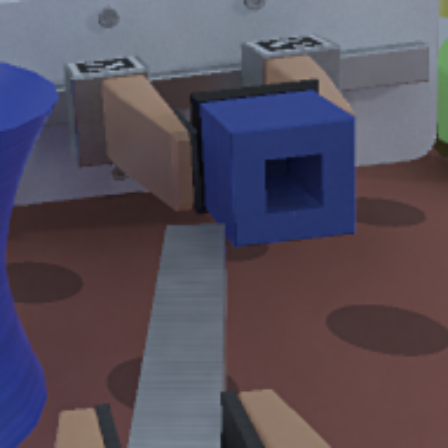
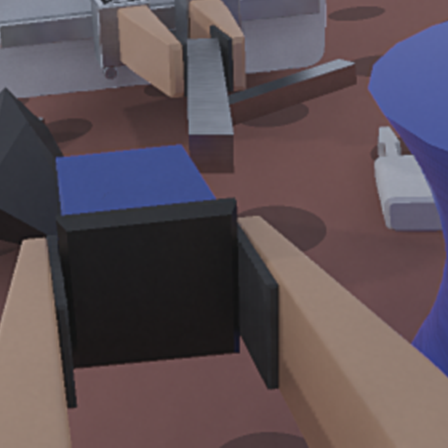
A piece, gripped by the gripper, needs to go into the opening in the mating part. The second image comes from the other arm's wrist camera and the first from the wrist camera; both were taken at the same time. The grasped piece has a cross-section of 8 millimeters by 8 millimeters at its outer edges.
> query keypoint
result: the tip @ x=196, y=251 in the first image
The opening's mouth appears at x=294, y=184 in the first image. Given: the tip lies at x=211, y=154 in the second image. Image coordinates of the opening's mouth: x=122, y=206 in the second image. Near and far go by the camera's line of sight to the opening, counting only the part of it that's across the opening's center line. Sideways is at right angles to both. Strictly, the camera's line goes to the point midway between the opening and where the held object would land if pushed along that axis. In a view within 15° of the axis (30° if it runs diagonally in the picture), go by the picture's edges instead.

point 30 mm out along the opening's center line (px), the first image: x=364, y=250
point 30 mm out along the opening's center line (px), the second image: x=97, y=137
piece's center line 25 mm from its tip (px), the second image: x=207, y=105
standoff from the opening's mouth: 20 mm
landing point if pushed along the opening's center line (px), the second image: x=246, y=202
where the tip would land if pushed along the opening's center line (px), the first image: x=169, y=207
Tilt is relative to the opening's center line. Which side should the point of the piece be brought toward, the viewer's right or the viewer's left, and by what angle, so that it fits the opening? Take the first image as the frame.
The viewer's left, 14°
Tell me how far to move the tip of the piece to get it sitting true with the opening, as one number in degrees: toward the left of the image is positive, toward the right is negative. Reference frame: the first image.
14°
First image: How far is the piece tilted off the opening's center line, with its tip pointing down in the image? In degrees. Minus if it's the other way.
0
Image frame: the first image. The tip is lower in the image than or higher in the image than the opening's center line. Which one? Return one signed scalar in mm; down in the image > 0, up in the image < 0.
4
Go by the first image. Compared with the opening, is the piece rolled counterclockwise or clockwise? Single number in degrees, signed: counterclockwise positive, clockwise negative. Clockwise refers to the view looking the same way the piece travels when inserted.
0
